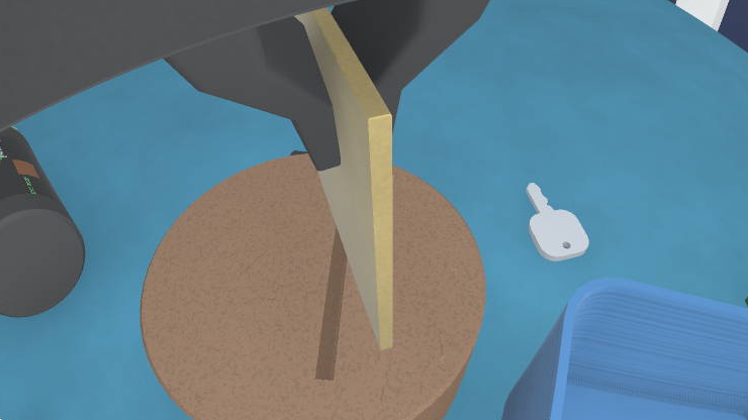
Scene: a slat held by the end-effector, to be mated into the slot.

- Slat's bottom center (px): [348, 245]
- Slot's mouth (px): [336, 274]
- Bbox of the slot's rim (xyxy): [314, 193, 354, 379]
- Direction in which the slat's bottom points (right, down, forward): [0.02, 0.62, 0.79]
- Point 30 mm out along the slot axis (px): [324, 208]
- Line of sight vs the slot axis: 34 degrees
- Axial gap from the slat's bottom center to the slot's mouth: 15.9 mm
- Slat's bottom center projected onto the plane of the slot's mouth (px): [352, 276]
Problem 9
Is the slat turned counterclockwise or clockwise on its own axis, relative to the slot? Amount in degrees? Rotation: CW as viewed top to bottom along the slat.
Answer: Counterclockwise, 21 degrees
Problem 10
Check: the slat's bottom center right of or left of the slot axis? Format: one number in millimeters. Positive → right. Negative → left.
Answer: +4.8
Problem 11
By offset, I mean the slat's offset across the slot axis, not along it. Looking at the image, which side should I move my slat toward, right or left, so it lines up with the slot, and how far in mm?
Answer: Left, 4.8 mm
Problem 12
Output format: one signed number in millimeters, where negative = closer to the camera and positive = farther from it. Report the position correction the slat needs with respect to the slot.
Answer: 1.7
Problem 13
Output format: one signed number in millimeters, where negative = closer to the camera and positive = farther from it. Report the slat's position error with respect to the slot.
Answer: -1.7
